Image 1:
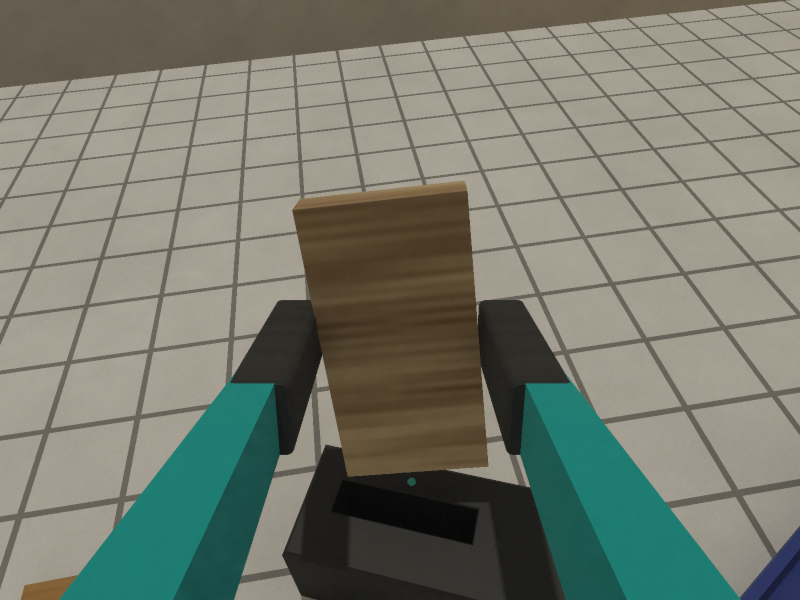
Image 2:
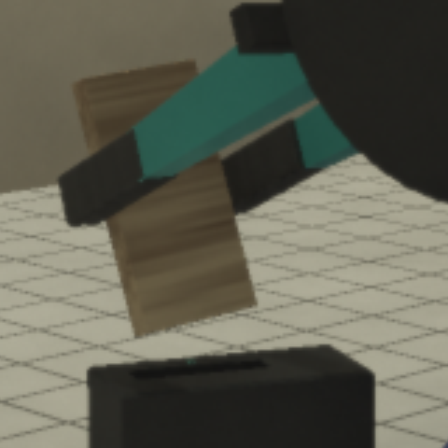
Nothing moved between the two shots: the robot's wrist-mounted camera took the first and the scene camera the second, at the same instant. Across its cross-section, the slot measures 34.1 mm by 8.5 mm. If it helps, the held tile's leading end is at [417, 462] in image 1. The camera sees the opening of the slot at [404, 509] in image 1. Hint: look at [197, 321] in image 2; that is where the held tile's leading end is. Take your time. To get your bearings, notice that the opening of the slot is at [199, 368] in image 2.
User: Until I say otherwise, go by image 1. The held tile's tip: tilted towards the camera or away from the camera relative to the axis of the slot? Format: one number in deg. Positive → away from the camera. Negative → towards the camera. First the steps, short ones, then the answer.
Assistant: If it were straight, the held tile would be seen about 30° from end-on
It's seen about 49° from end-on
Its top leans 49 - 30 = 19° away from the camera, so its tip points towards the camera
Answer: -19

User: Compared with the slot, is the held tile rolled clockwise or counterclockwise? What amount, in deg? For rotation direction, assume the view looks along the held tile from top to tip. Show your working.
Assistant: Across its tip, its midline runs from [349, 467] to [487, 457]
Matched to the slot, that would run from [353, 455] to [486, 469]
So it's rolled about 14° counterclockwise
Answer: counterclockwise, 14°

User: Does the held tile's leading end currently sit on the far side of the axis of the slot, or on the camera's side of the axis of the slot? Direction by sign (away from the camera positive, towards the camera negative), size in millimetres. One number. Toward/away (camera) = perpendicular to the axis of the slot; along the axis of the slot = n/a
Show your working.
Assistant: Image 1: tip at [417, 462], slot at [404, 509]
Image 2: tip at [197, 321], slot at [199, 368]
Let g be the gap along the axis, d the offset away from image 1's camera, and s the offset to the right in image 1
s ≈ 4.0 mm
In image 1 it looks 10.2 mm out along the axis: 0.43 g + 0.9 d - 0.03 s = 10.2
In image 2 it looks 11.7 mm out along the axis: 0.97 g + 0.2 d + 0.15 s = 11.7
Solving: g = 10.1 mm, d = 6.7 mm
Answer: 6.7

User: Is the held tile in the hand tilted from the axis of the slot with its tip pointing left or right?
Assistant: right
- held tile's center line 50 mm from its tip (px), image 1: [389, 266]
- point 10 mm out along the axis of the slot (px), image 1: [402, 489]
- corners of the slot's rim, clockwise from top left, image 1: [342, 479], [478, 509], [471, 543], [331, 510]
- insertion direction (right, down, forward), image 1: [0.05, 0.71, 0.71]
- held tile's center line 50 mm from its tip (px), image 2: [147, 127]
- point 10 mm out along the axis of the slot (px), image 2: [199, 329]
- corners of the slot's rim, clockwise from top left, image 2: [128, 371], [259, 358], [271, 366], [138, 379]
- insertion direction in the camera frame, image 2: [-0.01, 0.99, 0.13]
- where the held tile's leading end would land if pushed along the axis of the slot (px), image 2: [197, 361]
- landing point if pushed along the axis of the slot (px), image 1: [418, 483]
